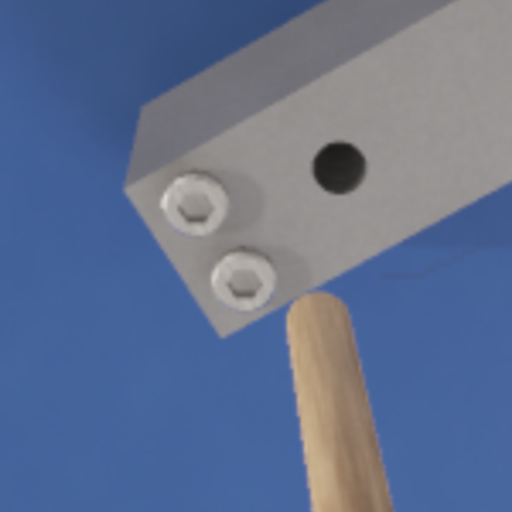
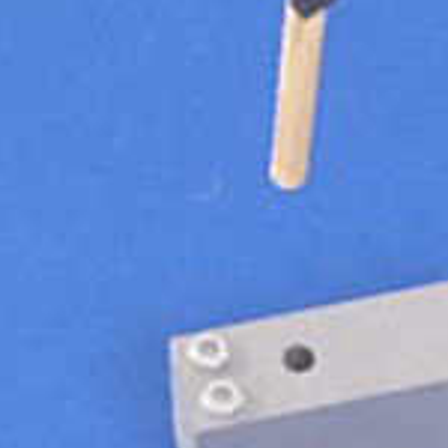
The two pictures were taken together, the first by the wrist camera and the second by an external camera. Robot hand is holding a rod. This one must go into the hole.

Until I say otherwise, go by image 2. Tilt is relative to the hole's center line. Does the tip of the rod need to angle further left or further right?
Further right
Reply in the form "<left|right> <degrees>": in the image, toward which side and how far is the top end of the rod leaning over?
right 3
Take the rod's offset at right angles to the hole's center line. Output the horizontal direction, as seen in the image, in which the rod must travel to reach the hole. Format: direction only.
right
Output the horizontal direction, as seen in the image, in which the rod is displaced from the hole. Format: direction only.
left
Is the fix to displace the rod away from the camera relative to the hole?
No
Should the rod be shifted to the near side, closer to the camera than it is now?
Yes
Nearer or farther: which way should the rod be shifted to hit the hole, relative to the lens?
Nearer
